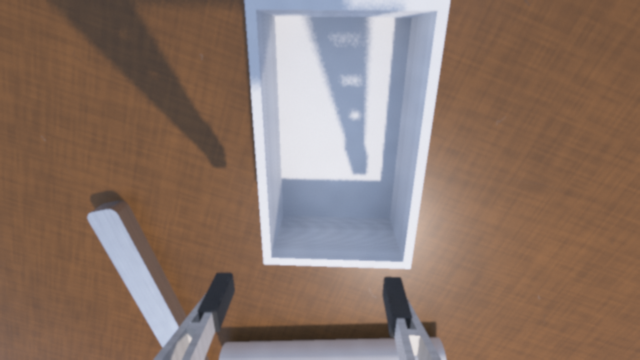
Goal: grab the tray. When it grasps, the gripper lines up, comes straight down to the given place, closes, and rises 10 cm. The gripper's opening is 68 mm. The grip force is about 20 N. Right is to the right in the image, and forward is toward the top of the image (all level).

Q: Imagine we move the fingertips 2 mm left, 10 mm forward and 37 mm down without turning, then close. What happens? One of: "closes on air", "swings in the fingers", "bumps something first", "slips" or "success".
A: success
